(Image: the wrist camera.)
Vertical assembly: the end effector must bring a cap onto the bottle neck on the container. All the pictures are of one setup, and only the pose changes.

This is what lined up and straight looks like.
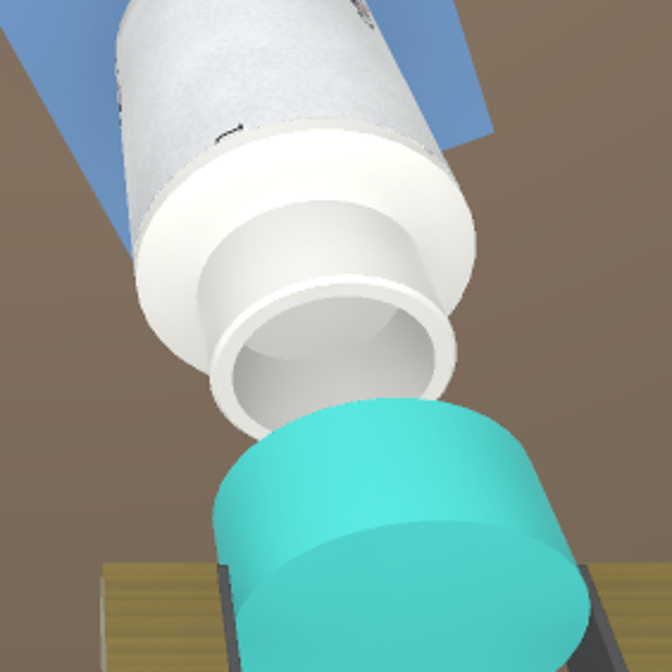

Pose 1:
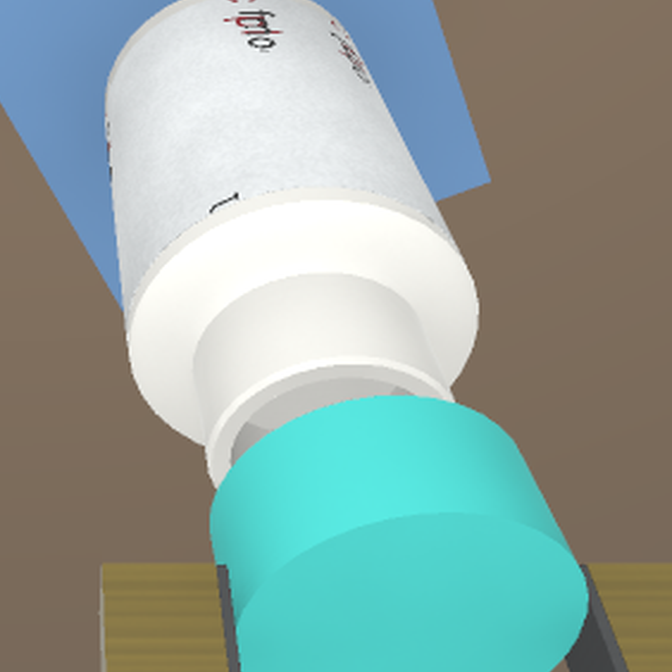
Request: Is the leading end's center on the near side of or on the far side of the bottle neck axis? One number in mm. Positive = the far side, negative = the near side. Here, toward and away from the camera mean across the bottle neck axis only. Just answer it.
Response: -4
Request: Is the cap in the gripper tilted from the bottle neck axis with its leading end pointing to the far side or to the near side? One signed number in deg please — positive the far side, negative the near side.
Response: 1
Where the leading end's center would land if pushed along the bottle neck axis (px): (342, 430)

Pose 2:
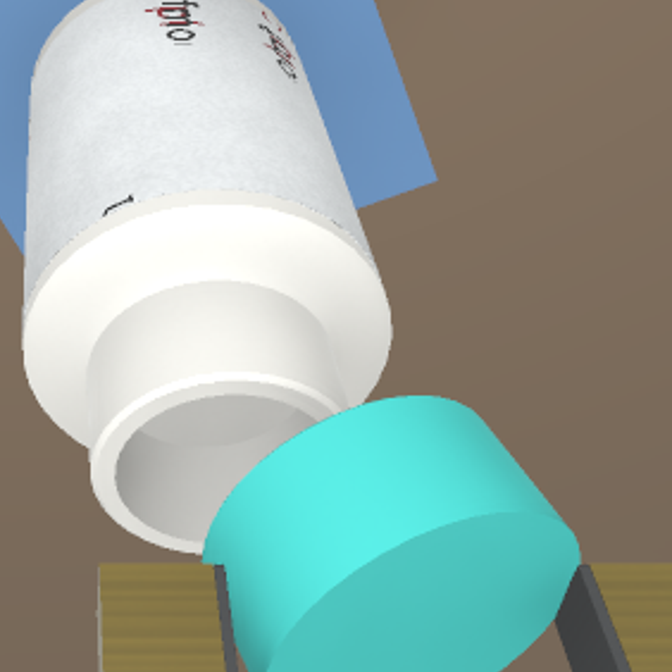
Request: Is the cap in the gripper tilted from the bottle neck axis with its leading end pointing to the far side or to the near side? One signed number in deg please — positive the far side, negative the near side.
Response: -5
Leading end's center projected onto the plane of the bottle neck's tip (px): (338, 472)

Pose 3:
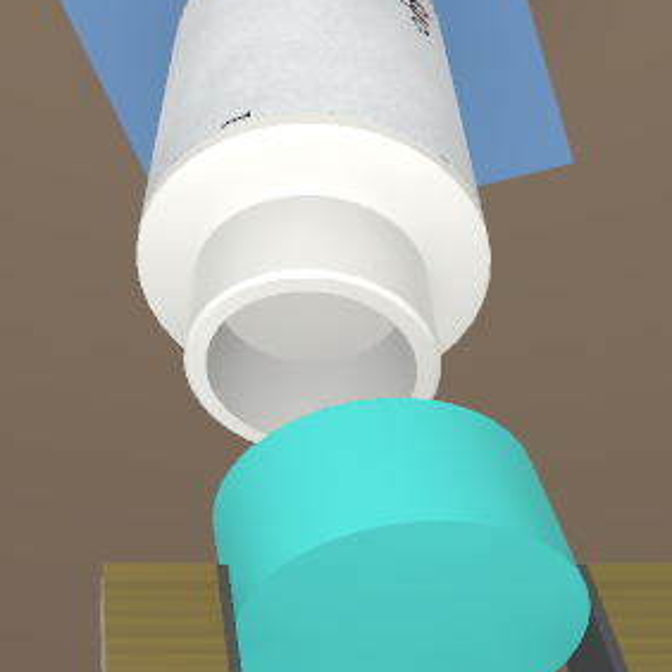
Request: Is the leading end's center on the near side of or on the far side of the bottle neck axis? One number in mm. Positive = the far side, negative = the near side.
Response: 4
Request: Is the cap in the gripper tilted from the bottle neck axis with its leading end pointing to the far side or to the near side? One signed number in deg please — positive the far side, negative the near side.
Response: -2
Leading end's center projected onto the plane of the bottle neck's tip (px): (363, 394)
